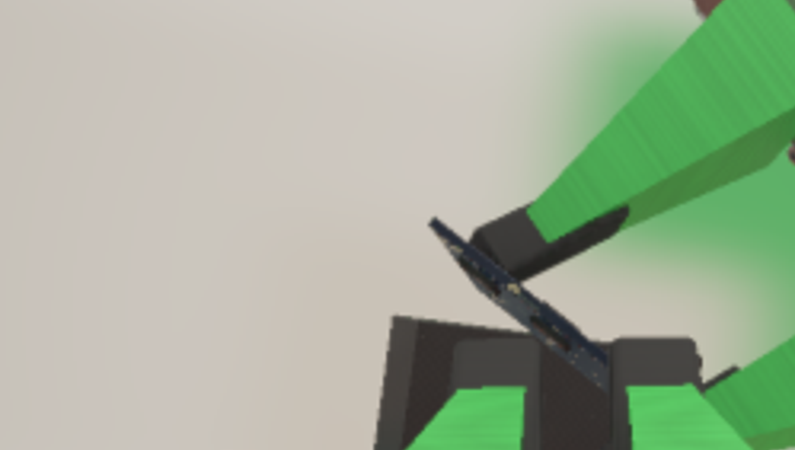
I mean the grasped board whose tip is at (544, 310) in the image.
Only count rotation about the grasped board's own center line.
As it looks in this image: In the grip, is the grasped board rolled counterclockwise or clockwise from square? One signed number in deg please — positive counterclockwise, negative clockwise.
+18

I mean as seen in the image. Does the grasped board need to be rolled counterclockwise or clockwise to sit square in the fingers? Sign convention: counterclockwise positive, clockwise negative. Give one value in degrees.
-18

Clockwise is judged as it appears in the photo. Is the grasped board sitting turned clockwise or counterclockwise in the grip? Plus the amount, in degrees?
18 deg counterclockwise
